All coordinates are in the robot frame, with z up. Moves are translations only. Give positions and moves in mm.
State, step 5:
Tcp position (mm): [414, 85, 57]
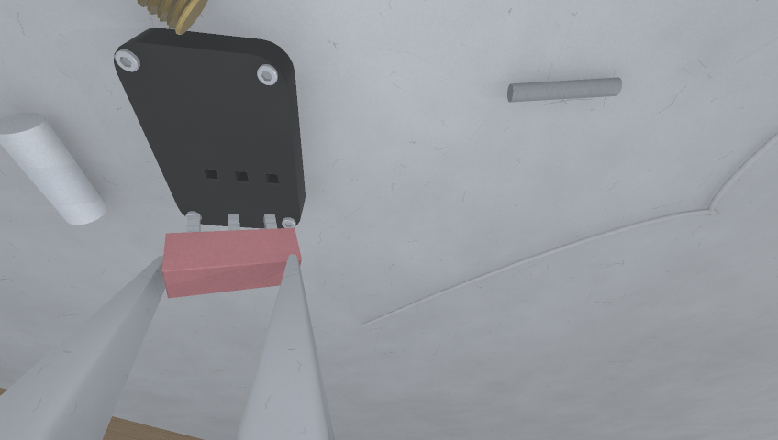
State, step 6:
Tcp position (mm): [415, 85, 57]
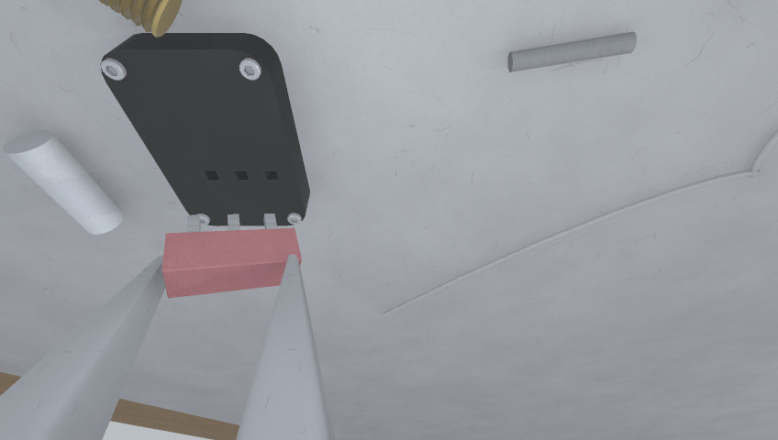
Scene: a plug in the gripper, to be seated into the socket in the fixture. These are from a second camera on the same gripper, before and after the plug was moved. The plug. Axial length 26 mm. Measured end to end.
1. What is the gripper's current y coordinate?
85
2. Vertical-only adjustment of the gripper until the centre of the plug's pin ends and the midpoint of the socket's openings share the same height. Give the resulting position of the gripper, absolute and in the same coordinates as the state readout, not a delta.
[415, 85, 33]
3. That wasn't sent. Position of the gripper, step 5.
[414, 85, 57]
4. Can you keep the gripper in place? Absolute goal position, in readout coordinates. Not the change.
[415, 85, 57]
